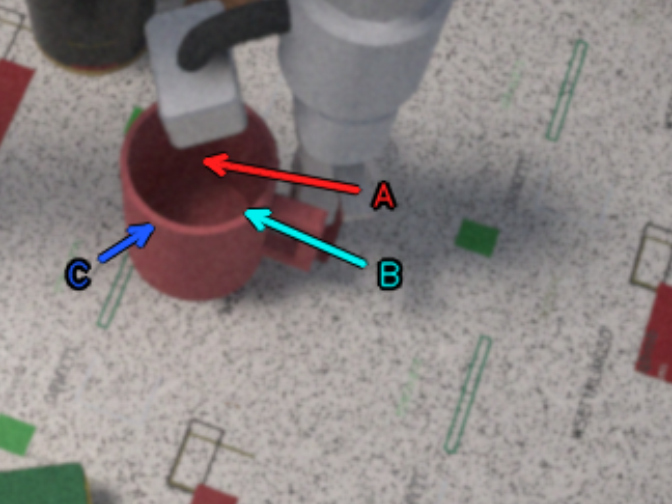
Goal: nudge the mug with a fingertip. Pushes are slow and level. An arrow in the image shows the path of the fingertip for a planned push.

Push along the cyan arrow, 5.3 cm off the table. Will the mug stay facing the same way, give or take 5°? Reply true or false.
true
